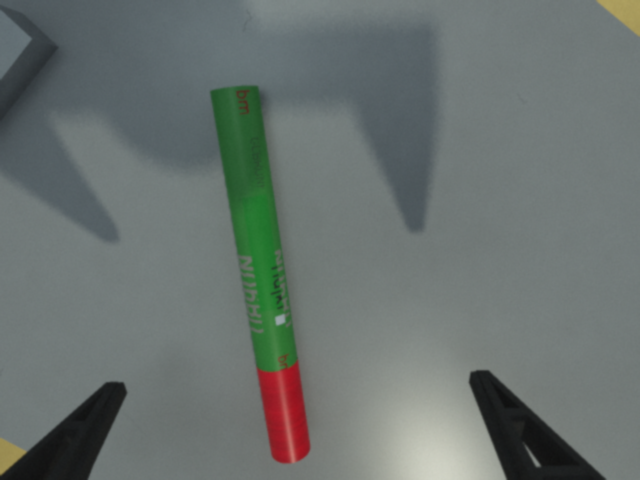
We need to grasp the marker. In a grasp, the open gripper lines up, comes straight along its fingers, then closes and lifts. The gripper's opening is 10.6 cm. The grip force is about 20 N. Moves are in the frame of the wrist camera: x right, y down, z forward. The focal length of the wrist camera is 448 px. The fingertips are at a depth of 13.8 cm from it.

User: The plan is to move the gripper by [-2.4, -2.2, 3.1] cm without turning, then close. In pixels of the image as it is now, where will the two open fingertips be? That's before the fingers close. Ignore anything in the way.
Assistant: [98, 301] and [378, 292]

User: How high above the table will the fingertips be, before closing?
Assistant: 0.5 cm

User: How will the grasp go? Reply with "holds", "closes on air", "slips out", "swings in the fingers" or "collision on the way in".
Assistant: holds

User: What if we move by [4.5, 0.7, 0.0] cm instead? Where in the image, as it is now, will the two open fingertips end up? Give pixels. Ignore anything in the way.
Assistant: [271, 409] and [615, 399]

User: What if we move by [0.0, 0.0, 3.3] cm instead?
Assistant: [163, 358] and [440, 350]
